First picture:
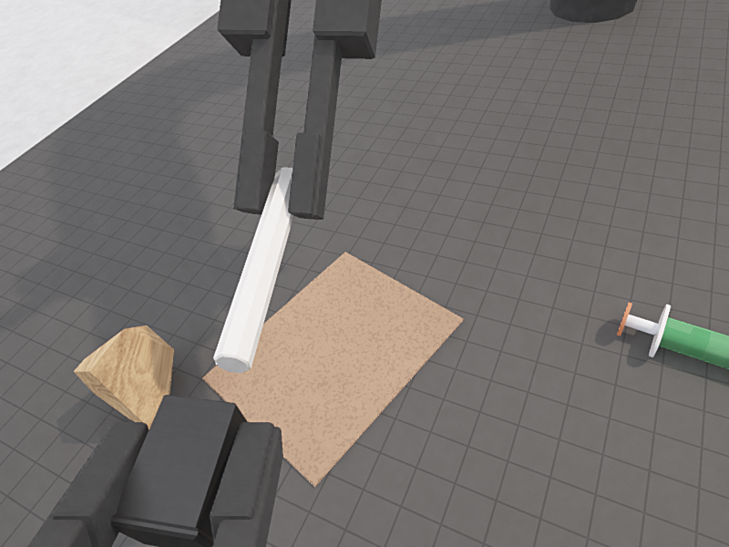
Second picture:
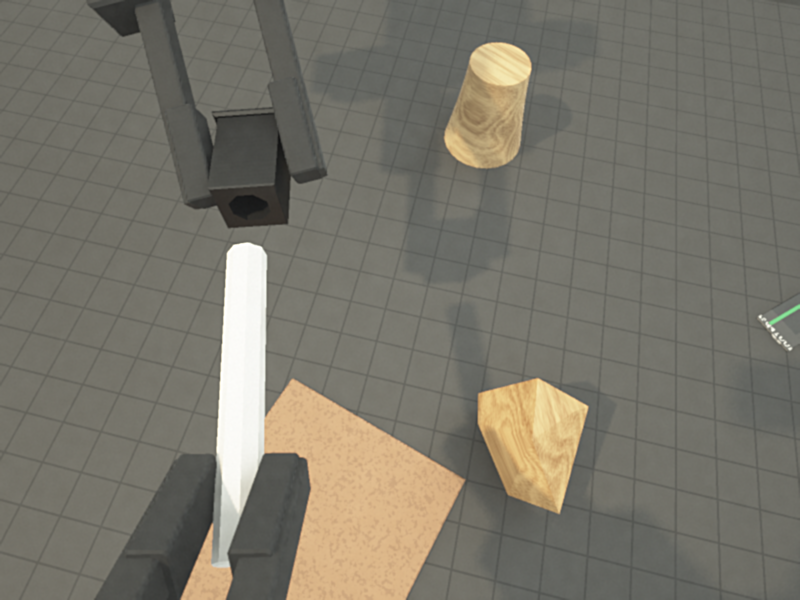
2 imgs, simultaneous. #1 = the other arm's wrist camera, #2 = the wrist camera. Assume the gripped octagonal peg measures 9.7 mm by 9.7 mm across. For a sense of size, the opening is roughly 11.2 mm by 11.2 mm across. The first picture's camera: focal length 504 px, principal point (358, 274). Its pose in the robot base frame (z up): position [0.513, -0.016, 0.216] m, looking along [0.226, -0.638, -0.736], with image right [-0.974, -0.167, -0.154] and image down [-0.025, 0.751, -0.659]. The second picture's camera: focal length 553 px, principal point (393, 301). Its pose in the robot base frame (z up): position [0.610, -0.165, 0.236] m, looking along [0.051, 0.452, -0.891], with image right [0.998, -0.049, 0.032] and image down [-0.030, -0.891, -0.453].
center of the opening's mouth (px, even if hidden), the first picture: (212, 413)
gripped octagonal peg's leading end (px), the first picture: (231, 365)
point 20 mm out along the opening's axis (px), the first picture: (236, 346)
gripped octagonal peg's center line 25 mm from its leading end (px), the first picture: (254, 293)
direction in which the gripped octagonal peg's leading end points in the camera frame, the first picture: [-0.12, 0.77, -0.63]
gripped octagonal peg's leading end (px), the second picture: (247, 252)
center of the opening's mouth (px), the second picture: (249, 207)
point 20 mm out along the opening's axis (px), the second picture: (244, 265)
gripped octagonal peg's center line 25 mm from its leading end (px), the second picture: (244, 332)
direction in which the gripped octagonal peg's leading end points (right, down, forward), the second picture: [-0.10, -0.87, 0.48]
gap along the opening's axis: 15 mm
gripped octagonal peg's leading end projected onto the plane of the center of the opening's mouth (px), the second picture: (251, 211)
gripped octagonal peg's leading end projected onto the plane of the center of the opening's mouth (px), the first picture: (213, 416)
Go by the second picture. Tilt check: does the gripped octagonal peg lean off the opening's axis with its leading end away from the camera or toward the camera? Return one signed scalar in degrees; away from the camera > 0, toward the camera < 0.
0
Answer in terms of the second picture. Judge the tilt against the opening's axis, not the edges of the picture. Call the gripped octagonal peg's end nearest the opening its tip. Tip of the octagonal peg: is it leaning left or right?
Left.
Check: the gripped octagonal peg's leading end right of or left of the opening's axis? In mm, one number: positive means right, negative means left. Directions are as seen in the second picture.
0
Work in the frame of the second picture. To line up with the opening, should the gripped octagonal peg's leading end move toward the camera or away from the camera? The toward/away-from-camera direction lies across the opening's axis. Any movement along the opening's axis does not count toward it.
toward
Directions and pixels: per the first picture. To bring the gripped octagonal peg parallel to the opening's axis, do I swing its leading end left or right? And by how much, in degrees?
left, 2°
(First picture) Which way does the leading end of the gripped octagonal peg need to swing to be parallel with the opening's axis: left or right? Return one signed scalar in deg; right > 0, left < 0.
-2
